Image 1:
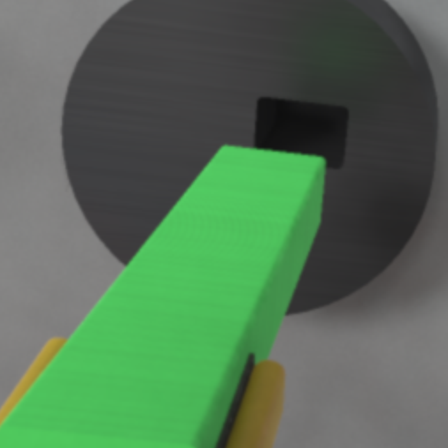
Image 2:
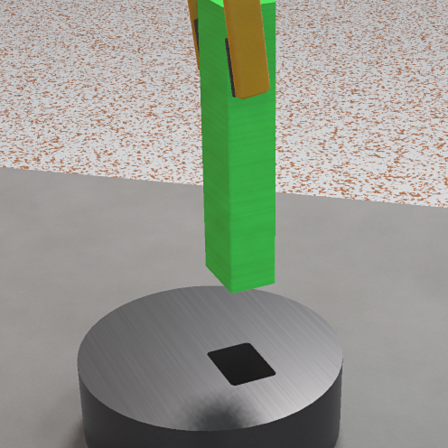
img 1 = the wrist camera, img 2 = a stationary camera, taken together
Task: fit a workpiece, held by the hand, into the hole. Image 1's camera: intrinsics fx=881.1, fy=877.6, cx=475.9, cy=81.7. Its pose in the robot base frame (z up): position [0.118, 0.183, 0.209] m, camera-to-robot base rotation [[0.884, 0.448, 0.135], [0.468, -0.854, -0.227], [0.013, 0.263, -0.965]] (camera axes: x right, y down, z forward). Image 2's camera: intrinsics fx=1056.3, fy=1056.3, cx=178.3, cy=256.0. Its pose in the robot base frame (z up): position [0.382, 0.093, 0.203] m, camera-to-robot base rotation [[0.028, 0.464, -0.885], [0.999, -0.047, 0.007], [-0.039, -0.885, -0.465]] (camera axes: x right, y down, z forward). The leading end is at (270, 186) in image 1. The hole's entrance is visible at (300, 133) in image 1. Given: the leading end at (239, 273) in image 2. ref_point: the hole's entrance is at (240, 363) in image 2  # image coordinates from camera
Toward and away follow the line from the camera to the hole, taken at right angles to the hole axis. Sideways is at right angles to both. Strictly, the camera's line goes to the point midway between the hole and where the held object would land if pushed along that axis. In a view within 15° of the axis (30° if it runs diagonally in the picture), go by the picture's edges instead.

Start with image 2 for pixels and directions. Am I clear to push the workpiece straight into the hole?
Yes. It's lined up and straight, so slide it straight in.
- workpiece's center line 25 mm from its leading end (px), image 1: (237, 246)
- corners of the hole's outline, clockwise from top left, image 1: (257, 95), (349, 107), (343, 170), (252, 159)
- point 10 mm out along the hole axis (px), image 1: (292, 148)
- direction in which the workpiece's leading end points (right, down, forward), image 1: [-0.01, -0.26, 0.96]
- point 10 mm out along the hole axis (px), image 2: (240, 335)
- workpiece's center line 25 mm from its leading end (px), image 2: (238, 194)
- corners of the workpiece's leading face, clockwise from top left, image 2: (204, 264), (247, 255), (276, 283), (231, 293)
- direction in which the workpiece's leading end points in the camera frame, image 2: [0.04, 0.89, 0.46]
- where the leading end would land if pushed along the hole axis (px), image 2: (240, 363)
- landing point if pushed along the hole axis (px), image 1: (300, 133)
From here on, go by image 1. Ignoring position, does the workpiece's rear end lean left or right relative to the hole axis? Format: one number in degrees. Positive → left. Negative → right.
0
